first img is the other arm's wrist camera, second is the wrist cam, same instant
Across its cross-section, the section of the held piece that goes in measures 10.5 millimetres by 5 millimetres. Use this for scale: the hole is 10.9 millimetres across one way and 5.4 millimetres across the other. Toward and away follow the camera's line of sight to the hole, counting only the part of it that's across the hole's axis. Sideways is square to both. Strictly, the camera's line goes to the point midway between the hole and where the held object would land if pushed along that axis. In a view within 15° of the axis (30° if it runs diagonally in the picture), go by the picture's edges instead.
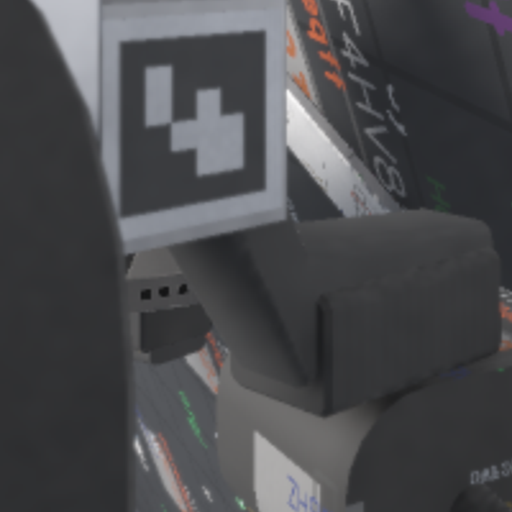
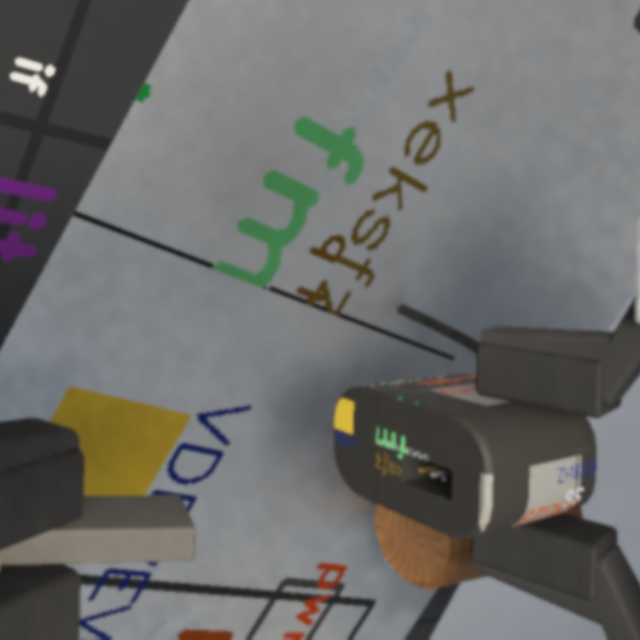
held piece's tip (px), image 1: [164, 291]
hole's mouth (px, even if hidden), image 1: [325, 407]
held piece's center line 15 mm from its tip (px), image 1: [172, 263]
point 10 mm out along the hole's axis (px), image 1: [287, 380]
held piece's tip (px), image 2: [187, 526]
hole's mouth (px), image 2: [426, 475]
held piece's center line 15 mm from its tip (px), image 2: [84, 528]
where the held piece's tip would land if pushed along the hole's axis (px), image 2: [428, 474]
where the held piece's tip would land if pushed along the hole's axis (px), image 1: [320, 404]
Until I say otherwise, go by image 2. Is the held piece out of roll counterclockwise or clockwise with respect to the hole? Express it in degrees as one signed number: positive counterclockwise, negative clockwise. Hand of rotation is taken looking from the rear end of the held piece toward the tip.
-5
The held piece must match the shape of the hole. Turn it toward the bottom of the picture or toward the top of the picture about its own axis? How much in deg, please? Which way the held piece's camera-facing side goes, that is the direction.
up, 5 degrees
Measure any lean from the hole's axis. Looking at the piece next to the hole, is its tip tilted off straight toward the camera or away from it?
Its tip is tilted off toward the camera.
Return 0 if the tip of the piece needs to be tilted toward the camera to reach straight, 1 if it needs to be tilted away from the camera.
1
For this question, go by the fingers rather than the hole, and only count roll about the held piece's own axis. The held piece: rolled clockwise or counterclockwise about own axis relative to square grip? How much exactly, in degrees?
clockwise, 5 degrees
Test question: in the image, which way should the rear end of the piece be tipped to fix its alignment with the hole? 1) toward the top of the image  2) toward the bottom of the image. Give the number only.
2
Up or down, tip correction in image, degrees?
Up 10°
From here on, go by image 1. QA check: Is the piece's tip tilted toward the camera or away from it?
The tip is tilted 17° toward the camera.
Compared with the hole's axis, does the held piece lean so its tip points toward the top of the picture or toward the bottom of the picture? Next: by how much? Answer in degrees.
down, 15 degrees
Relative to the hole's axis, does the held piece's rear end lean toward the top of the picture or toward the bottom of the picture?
up
